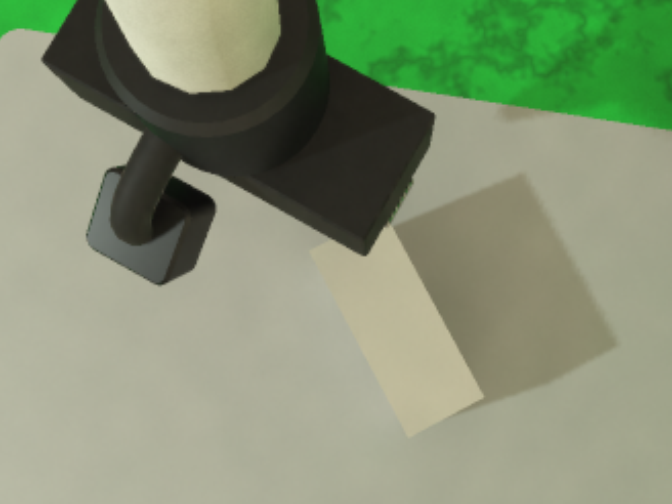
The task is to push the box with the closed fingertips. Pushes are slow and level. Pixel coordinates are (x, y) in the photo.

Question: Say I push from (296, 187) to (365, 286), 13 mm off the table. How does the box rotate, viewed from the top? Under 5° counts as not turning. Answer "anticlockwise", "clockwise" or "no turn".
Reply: no turn
